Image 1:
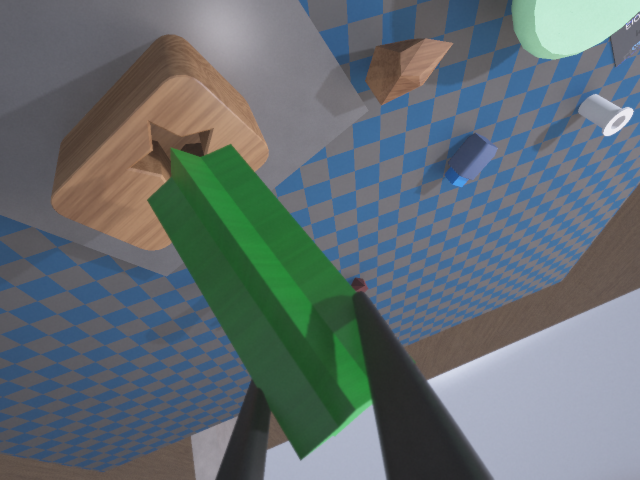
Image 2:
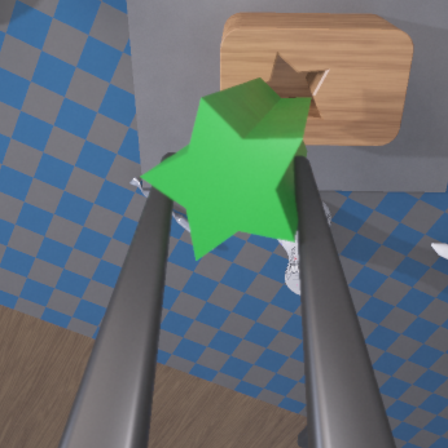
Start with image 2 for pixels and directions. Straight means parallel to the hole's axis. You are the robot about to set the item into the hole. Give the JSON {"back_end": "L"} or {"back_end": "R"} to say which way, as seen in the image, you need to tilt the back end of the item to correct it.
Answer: {"back_end": "R"}

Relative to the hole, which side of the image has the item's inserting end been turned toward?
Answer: Right

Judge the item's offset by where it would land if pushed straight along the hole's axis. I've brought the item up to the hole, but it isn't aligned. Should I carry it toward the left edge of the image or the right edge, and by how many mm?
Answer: The right edge, 10.3 mm

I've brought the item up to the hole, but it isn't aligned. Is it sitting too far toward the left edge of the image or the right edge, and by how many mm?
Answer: The left edge, 10.3 mm

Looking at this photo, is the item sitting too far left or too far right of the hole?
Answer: It's sitting too far left.

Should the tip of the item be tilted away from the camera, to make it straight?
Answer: No

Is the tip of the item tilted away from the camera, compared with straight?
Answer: Yes

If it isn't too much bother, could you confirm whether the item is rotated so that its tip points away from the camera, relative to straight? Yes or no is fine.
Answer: Yes
